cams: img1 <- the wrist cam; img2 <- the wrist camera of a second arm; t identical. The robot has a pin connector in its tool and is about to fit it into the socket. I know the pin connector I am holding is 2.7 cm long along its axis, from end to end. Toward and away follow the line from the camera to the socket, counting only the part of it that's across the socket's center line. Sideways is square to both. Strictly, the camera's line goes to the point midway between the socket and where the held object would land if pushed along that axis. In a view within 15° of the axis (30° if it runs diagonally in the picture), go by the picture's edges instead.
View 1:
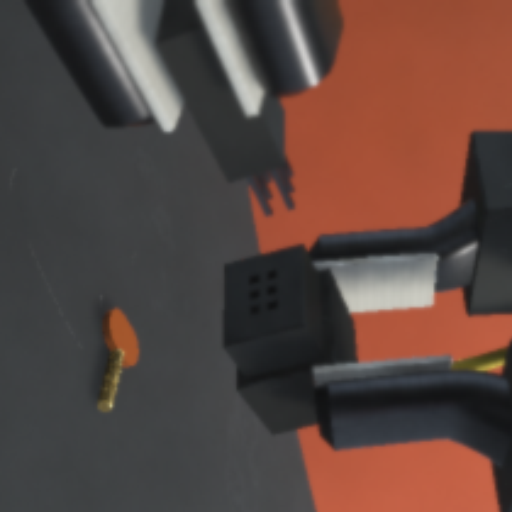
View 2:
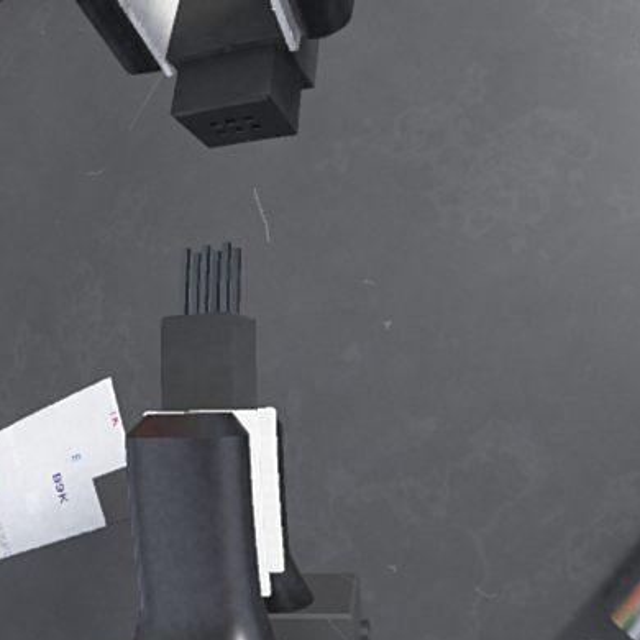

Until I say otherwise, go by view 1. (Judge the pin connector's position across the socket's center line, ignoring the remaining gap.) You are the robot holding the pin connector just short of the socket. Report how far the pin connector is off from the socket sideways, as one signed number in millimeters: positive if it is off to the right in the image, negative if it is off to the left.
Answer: +7.2 mm
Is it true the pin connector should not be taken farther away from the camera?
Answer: No
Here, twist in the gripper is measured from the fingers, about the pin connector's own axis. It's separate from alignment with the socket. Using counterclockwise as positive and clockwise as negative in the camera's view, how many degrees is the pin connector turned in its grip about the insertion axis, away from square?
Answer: +11°
